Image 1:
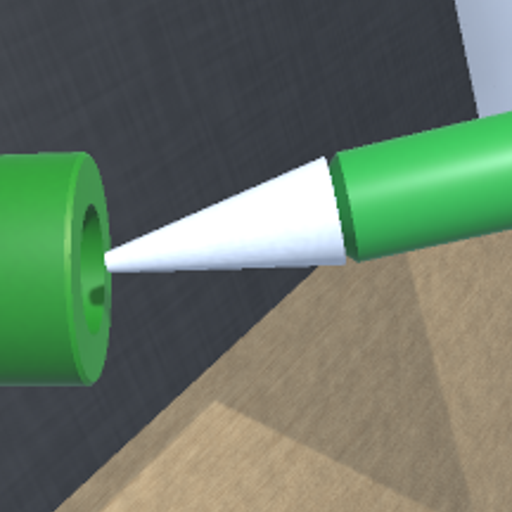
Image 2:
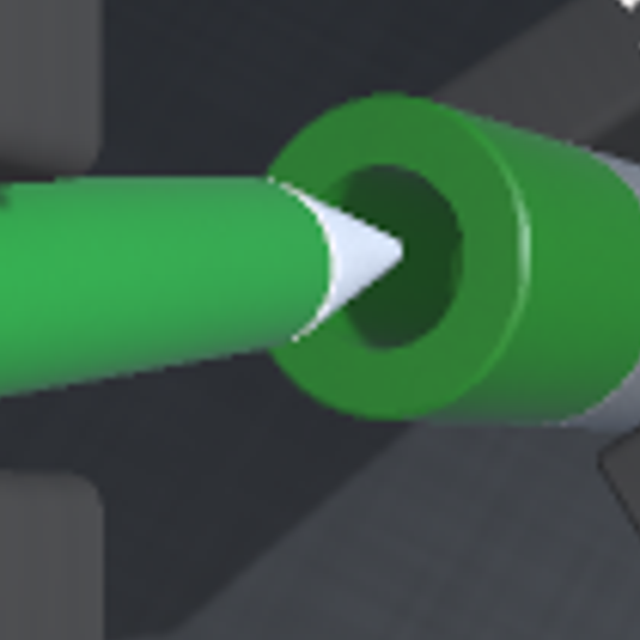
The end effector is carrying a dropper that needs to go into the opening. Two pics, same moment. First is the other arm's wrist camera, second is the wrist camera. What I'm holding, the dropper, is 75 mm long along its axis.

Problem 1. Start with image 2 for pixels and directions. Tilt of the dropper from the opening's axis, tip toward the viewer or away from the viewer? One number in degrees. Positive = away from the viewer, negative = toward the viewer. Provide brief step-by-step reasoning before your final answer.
If it were straight, the dropper would be seen about 30° from end-on
It's seen about 20° from end-on
Its back end leans 30 - 20 = 10° toward the viewer, so its tip points away from the viewer
Answer: +10
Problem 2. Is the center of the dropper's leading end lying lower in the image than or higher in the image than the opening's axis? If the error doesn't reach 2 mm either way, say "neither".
neither
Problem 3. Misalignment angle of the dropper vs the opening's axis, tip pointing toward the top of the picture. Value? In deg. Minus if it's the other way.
+5
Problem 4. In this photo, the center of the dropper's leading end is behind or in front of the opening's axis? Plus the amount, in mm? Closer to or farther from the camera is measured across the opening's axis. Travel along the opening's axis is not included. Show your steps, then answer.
Image 2: tip at (387, 251), opening at (381, 257)
Image 1: tip at (107, 262), opening at (93, 270)
Let g be the gap along the axis, d the offset away from image 2's camera, and s the offset downward in image 2
s ≈ -0.5 mm
In image 2 it looks -0.3 mm out along the axis: 0.51 g + 0.86 d = -0.3
In image 1 it looks 1.3 mm out along the axis: 0.98 g + 0.12 d + 0.14 s = 1.3
Solving: g = 1.6 mm, d = -1.3 mm
Answer: In front, 1.3 mm
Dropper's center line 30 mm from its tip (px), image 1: (463, 181)
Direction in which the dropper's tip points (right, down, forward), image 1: [-0.96, 0.20, 0.19]
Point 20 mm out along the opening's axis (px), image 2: (193, 225)
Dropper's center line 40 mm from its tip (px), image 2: (72, 280)
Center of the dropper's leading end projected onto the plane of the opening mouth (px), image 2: (399, 253)
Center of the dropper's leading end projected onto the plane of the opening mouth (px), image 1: (90, 263)
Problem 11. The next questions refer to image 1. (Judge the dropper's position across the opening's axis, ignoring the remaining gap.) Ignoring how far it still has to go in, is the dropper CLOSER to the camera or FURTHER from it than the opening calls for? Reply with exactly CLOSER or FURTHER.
CLOSER
